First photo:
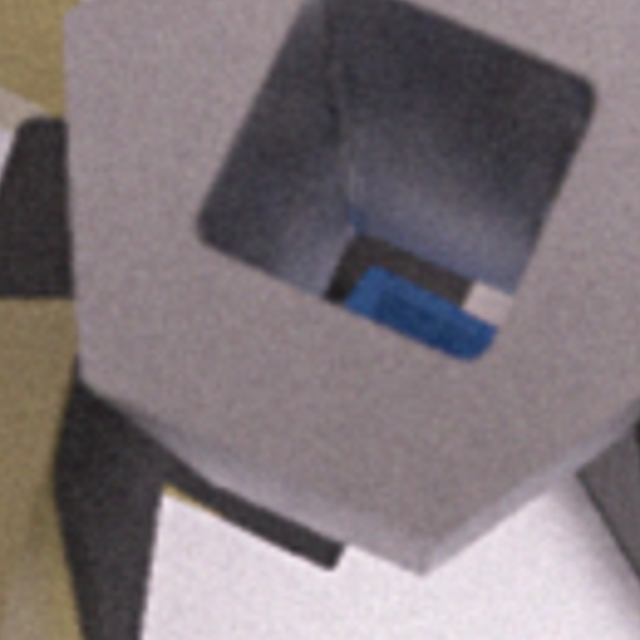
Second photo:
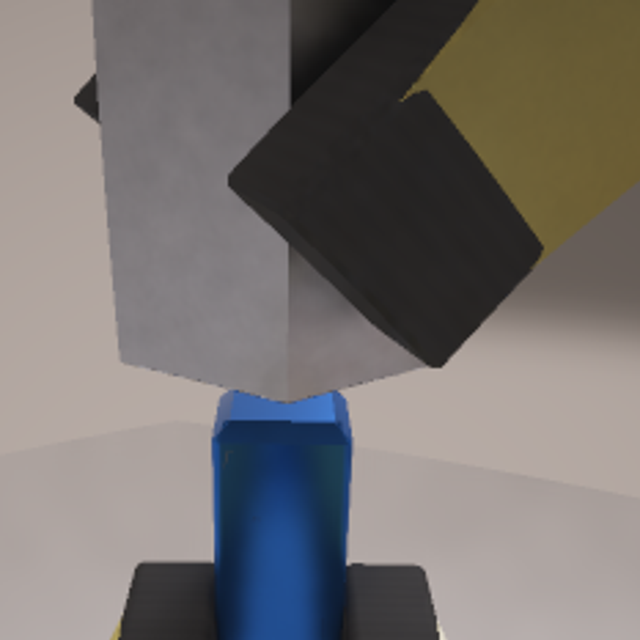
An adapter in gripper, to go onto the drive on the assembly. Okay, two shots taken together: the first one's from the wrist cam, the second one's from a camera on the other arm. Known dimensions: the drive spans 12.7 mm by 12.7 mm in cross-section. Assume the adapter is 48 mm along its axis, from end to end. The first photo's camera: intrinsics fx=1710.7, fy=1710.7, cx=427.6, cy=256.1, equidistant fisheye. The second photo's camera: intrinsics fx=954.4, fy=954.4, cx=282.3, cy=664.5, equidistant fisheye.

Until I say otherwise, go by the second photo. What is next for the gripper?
Tilt the adapter's rear end 8° away from the camera, pivoting on its leading end. Shift the adapter 2.1 mm away from the camera. Then push it straight on.
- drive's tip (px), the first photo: (412, 375)
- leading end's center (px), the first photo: (401, 351)
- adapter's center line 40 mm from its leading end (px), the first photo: (399, 207)
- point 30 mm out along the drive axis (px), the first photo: (481, 333)
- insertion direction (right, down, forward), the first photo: [-0.14, 0.15, 0.98]
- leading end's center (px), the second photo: (283, 323)
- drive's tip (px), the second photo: (282, 402)
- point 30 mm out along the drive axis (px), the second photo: (287, 80)
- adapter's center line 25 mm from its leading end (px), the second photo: (284, 44)
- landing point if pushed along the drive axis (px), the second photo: (282, 410)
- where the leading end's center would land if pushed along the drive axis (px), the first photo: (387, 361)
